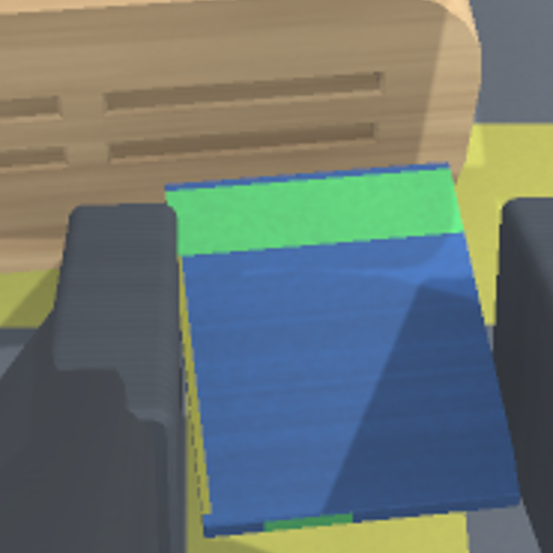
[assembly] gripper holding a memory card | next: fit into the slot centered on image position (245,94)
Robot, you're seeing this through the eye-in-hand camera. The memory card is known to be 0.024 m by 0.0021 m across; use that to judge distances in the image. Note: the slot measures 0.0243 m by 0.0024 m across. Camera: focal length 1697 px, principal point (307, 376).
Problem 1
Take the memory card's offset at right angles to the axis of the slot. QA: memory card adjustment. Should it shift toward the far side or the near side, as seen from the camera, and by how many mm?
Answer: Far side, 1.3 mm
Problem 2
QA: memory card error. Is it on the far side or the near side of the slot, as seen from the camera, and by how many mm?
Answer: Near side, 1.3 mm
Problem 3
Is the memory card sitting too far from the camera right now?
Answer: No
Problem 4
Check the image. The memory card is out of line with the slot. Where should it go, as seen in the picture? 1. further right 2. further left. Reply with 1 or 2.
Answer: 2
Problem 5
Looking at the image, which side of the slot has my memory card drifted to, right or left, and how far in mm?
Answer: Right, 4.1 mm
